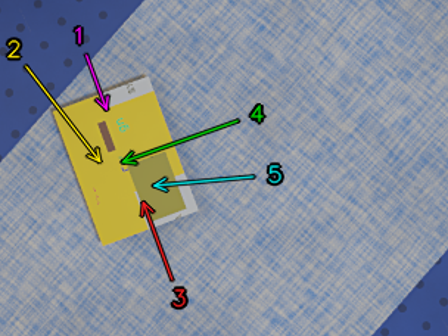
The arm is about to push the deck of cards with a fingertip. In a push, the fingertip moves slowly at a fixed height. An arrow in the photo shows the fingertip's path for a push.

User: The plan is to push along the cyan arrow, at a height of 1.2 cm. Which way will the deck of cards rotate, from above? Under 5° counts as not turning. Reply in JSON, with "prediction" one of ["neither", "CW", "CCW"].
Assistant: {"prediction": "CW"}
